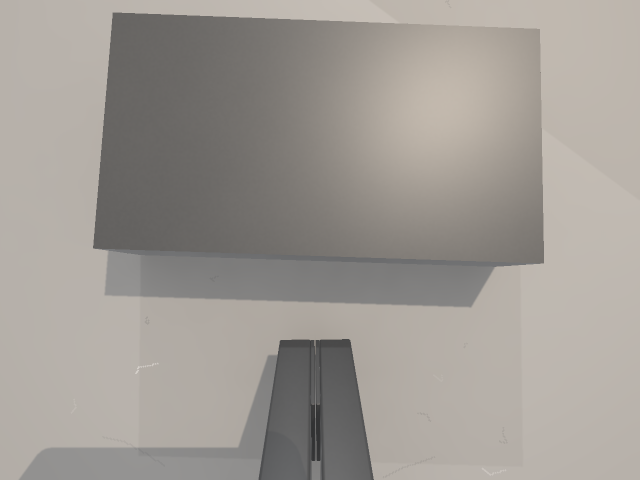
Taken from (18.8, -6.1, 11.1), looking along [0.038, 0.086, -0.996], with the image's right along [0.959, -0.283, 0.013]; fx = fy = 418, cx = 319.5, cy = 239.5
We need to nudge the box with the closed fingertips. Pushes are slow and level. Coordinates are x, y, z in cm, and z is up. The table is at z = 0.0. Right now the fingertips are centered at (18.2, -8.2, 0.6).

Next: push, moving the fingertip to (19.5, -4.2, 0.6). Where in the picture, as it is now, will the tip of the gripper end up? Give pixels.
(320, 201)

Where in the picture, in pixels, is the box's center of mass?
(322, 152)

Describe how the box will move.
It slides along with almost no turn.
